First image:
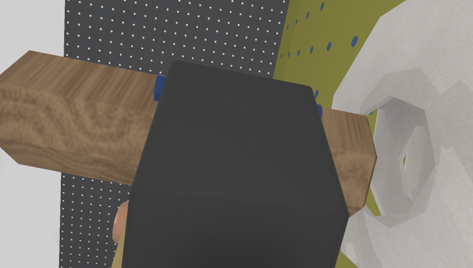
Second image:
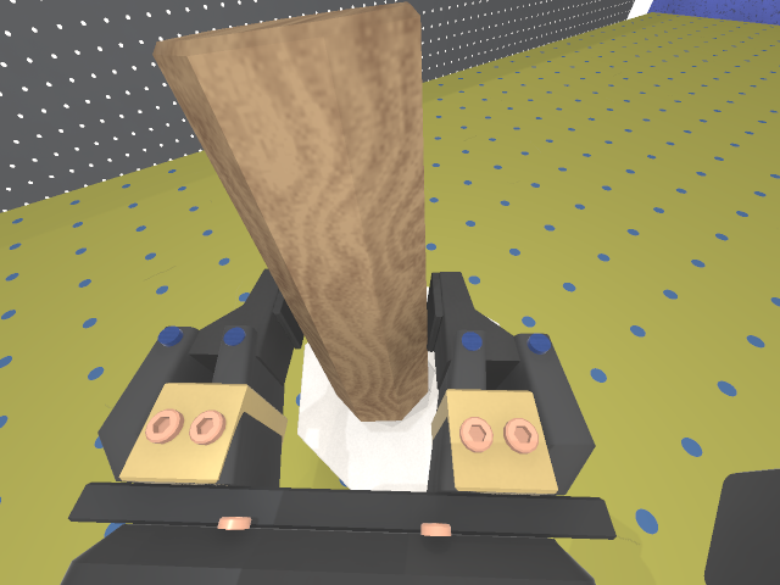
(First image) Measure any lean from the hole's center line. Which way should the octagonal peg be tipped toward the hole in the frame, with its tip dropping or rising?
rising
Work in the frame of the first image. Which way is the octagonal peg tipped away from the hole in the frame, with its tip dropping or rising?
dropping
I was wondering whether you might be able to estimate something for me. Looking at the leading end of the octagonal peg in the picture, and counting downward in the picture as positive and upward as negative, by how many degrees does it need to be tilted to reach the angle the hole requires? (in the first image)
-2°
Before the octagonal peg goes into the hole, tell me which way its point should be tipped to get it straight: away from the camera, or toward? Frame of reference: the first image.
Away
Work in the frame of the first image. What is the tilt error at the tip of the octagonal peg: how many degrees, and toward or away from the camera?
7° toward the camera
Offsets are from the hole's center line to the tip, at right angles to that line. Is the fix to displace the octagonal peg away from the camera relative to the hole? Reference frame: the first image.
Yes
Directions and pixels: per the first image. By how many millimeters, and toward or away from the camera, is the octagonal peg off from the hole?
2.9 mm toward the camera.
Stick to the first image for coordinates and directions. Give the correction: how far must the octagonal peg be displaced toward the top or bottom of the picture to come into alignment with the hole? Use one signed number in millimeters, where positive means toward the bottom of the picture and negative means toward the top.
-6.0 mm
